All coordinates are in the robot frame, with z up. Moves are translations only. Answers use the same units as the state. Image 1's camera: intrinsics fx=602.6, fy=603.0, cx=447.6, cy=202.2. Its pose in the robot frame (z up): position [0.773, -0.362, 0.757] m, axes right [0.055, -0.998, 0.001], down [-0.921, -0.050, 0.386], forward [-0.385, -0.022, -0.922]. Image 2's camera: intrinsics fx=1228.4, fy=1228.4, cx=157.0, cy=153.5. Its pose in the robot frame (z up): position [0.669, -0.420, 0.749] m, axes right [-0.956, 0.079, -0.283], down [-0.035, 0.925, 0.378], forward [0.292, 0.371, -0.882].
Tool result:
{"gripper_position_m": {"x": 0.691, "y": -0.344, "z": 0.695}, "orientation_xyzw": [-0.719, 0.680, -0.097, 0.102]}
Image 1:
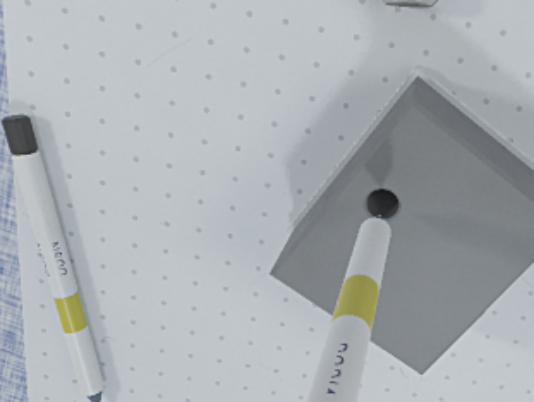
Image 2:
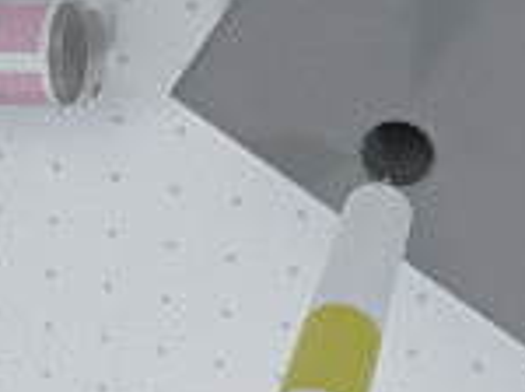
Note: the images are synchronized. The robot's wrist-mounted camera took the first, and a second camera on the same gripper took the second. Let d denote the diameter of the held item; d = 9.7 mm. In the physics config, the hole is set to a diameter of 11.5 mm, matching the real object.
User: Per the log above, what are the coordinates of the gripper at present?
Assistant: {"x": 0.691, "y": -0.344, "z": 0.695}

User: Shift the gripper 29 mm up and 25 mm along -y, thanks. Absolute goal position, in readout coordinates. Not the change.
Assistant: {"x": 0.691, "y": -0.369, "z": 0.724}
